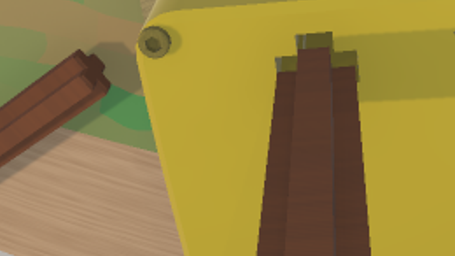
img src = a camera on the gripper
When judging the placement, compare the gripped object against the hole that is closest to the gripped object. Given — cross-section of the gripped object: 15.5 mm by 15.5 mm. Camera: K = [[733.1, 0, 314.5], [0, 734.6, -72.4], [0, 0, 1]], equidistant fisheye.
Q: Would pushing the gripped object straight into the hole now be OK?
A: Yes. It's lined up and straight, so guide it straight in.

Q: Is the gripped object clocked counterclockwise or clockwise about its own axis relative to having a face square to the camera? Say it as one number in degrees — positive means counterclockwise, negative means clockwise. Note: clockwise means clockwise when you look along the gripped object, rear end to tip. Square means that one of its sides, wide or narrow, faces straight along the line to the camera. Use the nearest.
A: 6

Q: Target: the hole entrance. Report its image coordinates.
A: (317,69)

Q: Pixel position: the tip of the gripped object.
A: (317,80)

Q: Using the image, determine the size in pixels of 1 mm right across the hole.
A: 4.9

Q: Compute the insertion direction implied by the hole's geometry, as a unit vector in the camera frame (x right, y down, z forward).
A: [0.00, -0.30, 0.95]

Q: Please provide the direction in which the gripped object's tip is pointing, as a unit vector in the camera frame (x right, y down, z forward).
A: [0.01, -0.30, 0.95]

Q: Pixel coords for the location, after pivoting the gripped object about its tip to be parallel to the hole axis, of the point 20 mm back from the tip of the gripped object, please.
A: (317,134)
